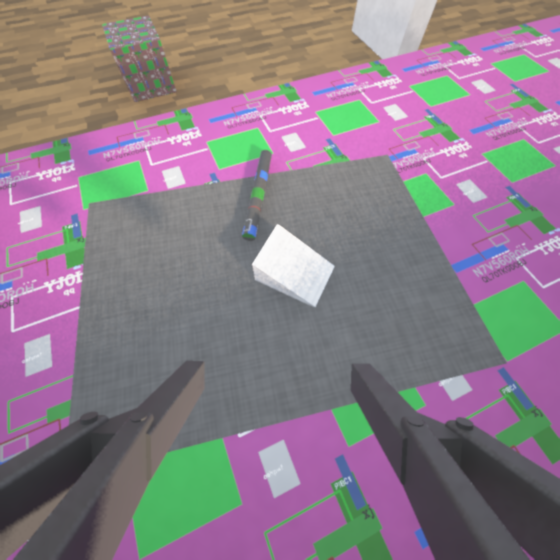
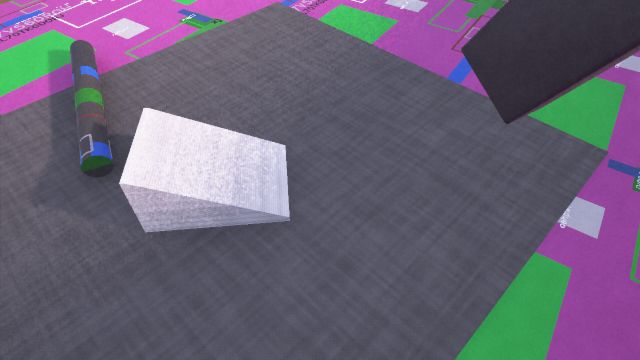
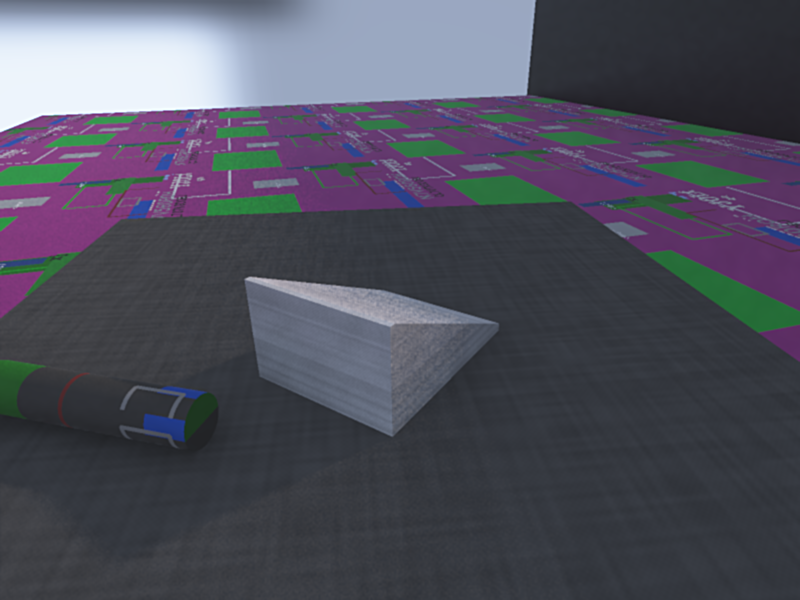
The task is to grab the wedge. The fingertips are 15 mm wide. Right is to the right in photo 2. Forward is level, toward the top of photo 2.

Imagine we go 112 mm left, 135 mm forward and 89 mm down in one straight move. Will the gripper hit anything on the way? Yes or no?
No
